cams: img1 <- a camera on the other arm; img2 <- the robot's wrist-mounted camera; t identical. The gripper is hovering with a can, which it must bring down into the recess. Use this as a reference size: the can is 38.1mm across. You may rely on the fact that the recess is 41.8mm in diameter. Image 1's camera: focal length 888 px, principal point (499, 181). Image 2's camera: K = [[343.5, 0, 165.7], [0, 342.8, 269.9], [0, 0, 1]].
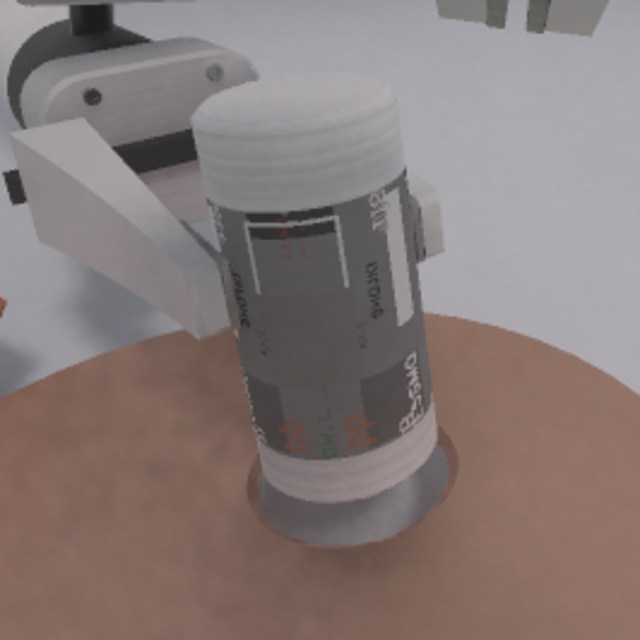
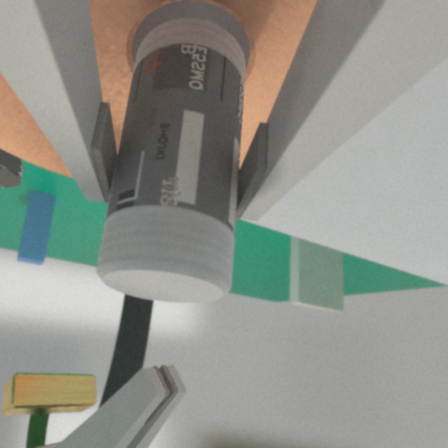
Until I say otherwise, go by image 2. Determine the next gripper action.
Tilt the can's tail end 4 degrees farther from the camera, pivoting on its leading end. Move the can 1 mm farther from the camera. Then push it straight in.
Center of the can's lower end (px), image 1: (351, 449)
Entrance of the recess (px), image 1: (354, 468)
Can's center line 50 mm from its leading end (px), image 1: (318, 242)
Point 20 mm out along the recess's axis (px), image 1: (346, 393)
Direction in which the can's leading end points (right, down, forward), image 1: [0.08, 0.93, 0.35]
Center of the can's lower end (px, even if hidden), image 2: (190, 67)
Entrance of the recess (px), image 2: (189, 61)
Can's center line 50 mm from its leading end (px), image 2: (174, 193)
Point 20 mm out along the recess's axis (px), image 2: (185, 109)
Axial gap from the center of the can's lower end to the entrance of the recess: 4 mm
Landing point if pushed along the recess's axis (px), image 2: (191, 58)
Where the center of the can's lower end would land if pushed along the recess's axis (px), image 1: (352, 464)
